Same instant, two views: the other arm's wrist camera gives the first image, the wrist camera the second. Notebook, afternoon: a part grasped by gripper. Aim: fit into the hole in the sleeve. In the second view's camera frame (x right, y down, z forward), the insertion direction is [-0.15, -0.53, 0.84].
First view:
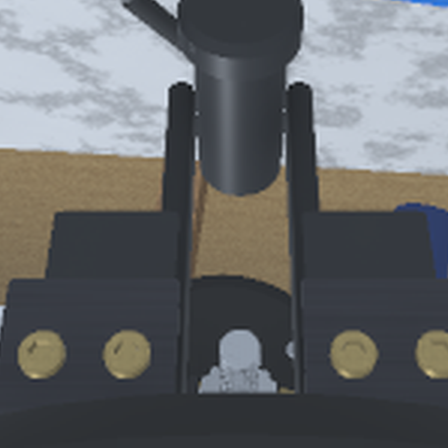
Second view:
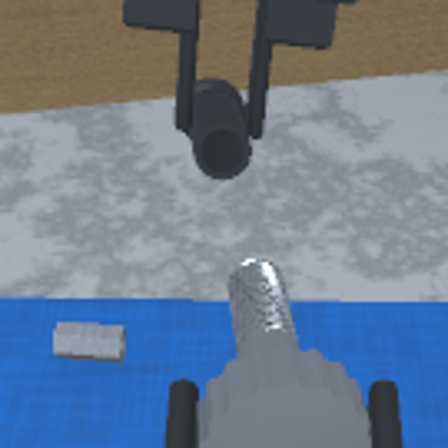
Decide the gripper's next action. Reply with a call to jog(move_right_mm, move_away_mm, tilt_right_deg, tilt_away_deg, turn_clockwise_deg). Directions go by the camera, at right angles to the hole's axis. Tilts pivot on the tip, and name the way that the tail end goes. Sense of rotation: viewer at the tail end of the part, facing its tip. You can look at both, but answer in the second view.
jog(0.1, 0.1, 2, -3, 0)
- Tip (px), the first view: (239, 348)
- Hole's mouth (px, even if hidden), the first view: (240, 161)
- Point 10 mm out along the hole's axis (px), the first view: (240, 202)
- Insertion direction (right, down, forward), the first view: [0.00, -0.63, -0.78]
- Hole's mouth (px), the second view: (222, 151)
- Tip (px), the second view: (255, 282)
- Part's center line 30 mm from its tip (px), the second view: (278, 405)
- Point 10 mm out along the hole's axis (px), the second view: (226, 168)
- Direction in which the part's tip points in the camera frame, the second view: [-0.13, -0.57, 0.81]
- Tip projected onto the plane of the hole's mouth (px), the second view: (222, 151)
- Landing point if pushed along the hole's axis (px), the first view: (239, 162)

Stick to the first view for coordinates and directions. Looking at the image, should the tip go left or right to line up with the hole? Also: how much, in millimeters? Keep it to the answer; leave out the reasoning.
Right, 0.1 mm

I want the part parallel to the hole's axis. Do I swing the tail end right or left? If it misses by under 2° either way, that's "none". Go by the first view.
none
